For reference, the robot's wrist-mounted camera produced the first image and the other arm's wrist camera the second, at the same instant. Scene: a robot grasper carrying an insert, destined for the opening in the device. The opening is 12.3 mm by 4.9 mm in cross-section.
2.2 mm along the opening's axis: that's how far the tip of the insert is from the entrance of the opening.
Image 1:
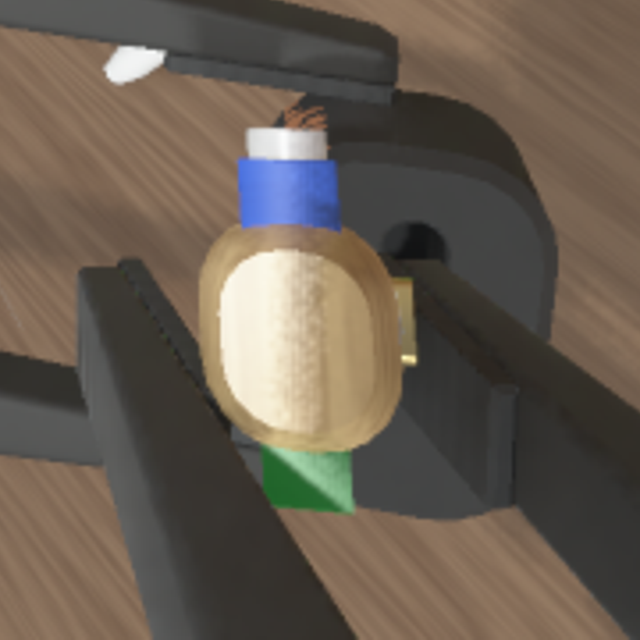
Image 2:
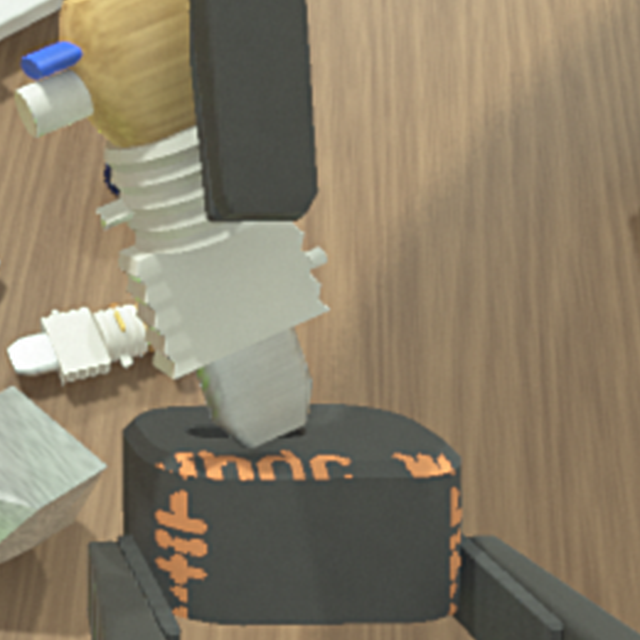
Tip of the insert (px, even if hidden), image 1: [308, 290]
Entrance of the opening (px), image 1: [410, 292]
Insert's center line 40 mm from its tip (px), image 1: [298, 330]
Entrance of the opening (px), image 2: [244, 430]
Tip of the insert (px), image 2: [273, 432]
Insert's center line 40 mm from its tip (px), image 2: [142, 60]
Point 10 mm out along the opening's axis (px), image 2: [244, 337]
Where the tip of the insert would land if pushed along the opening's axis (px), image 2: [273, 454]
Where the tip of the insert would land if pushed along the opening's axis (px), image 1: [307, 279]

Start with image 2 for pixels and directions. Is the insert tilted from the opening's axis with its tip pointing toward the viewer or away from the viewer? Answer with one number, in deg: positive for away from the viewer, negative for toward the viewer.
+12

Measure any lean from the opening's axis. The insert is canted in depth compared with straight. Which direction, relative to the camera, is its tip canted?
Away from the camera

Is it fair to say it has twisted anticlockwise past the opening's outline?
Yes

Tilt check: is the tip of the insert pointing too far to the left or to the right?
right

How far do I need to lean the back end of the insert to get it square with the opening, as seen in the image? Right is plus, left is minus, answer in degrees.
17°

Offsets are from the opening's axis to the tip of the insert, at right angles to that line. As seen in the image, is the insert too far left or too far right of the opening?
Too far right

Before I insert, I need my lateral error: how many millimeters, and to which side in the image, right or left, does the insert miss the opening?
2.8 mm, right

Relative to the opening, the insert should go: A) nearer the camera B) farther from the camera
B

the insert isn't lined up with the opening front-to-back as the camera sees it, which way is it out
forward, toward the camera

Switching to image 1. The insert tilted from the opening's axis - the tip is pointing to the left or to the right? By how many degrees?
0°
